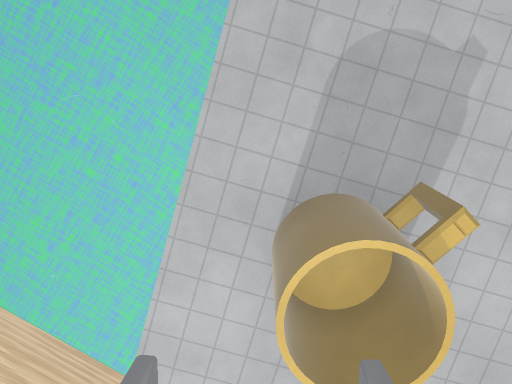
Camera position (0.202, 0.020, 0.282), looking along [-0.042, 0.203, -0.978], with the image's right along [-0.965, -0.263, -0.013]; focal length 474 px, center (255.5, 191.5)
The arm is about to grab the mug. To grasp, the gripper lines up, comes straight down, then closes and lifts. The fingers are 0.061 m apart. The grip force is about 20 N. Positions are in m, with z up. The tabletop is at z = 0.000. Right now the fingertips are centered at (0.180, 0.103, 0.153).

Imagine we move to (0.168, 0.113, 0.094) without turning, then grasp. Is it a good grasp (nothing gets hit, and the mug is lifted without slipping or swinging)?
No
